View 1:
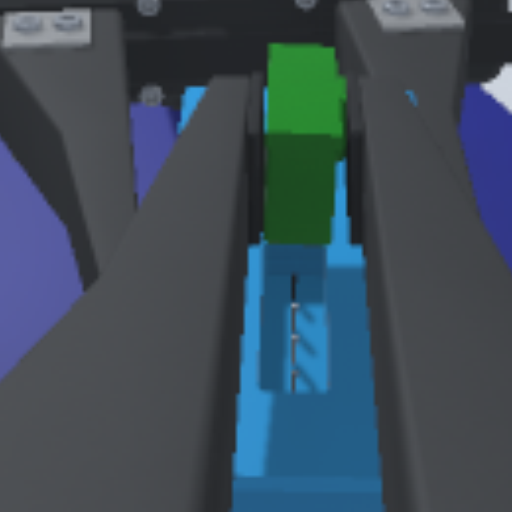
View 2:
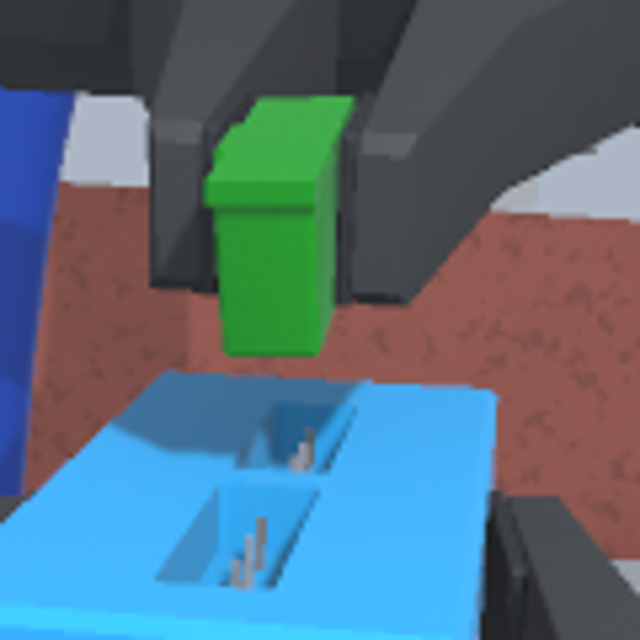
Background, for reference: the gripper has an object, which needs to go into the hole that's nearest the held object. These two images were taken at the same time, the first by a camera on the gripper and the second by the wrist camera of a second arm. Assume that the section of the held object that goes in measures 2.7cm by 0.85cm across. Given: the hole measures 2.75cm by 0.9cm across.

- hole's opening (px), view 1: (294, 312)
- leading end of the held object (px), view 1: (296, 193)
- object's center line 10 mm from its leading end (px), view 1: (300, 125)
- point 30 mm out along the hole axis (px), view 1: (298, 130)
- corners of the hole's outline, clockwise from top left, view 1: (262, 243), (325, 244), (330, 392), (257, 391)
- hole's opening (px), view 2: (299, 435)
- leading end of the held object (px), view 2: (291, 303)
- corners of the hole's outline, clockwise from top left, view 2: (274, 402), (359, 407), (327, 474), (229, 468)
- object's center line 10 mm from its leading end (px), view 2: (287, 197)
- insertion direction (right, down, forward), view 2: [-0.02, 0.96, 0.27]
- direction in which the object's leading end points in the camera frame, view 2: [0.04, 0.90, 0.44]
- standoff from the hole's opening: 1.43 cm
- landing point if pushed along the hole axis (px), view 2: (287, 453)
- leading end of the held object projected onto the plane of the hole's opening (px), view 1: (294, 274)
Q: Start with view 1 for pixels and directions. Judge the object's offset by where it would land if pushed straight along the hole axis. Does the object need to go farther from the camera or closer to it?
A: Closer to the camera, by 7.4 mm.
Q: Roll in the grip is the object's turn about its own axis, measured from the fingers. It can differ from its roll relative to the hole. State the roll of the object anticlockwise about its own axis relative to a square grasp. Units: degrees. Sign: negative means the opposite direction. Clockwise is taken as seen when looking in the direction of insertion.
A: 1
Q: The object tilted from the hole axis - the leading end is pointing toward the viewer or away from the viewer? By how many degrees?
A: 11° toward
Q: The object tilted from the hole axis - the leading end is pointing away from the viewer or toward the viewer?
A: toward
